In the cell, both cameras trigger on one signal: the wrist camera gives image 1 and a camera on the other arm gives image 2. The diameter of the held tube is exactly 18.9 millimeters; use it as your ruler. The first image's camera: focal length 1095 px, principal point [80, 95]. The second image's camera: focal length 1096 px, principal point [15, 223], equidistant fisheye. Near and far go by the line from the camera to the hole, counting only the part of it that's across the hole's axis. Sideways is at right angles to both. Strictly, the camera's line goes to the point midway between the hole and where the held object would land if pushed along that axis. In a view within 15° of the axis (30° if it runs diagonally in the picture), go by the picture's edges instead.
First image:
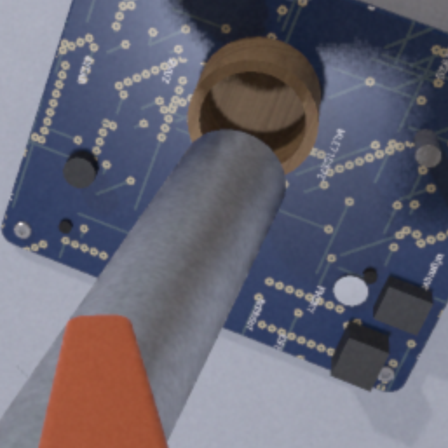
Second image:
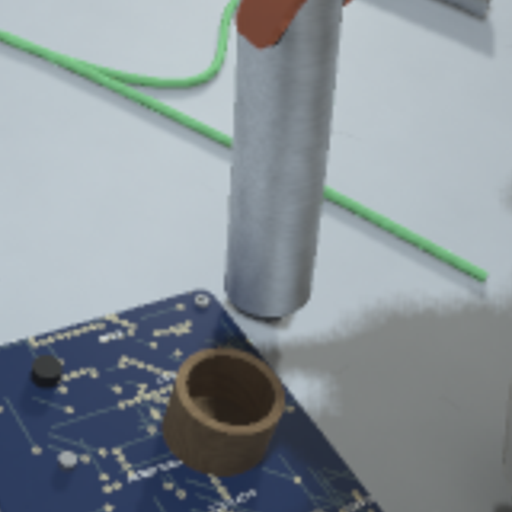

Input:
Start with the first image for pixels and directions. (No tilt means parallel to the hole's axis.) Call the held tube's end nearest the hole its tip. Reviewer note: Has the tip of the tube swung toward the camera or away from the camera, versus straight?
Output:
The tip has swung 6° toward the camera.
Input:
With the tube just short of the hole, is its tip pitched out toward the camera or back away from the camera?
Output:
Out toward the camera
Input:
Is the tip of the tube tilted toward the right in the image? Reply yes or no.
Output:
yes
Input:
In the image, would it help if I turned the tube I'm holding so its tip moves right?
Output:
No
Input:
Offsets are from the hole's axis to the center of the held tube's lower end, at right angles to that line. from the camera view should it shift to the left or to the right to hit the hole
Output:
to the right
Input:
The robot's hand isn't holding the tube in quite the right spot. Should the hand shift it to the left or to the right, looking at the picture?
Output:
It should shift it to the right.
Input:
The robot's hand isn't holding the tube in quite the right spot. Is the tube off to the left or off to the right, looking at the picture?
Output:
It's off to the left.
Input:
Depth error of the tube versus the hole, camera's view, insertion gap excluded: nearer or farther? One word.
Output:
nearer
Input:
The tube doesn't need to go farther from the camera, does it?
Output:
Yes, it does.
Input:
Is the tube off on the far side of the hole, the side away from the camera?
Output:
No
